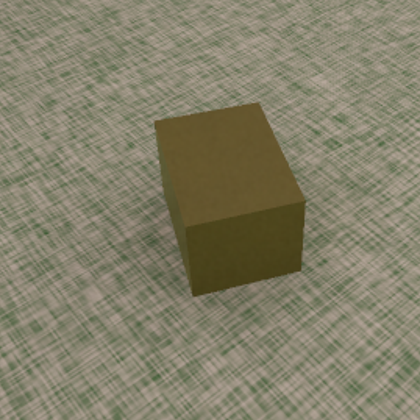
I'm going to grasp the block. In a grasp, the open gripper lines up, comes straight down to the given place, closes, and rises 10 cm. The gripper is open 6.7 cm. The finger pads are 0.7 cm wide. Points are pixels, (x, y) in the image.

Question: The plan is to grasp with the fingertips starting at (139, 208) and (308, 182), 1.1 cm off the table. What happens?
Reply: It's held firmly, and lifts cleanly.
